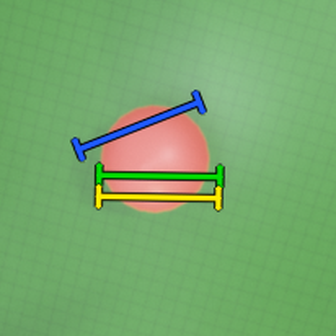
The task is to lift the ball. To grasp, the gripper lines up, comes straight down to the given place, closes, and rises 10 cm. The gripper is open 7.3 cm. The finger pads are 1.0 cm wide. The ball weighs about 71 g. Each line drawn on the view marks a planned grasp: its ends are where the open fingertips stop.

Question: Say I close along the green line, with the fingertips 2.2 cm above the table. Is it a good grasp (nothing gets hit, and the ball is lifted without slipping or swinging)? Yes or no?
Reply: Yes
